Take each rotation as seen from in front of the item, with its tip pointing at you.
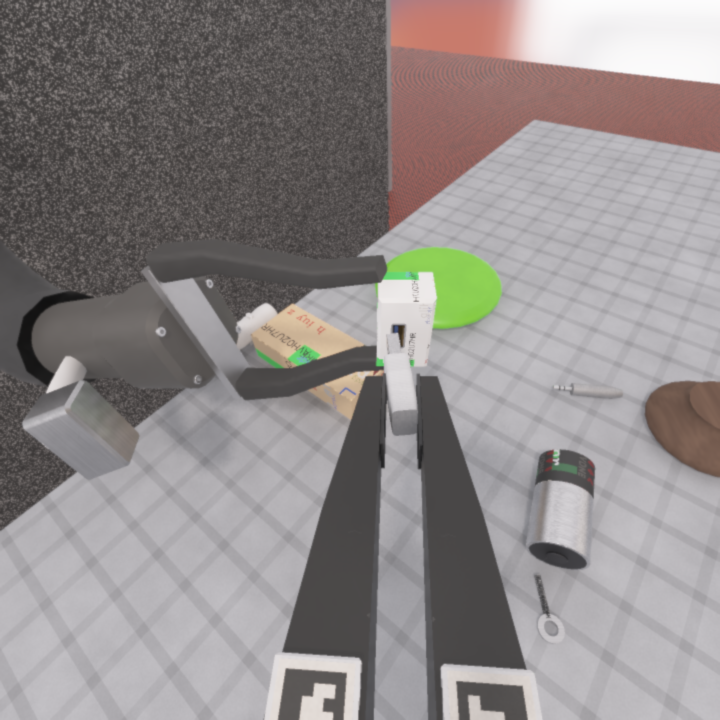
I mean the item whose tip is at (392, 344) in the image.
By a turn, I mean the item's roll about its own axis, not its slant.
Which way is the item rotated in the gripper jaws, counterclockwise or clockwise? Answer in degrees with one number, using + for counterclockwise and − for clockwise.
0.0
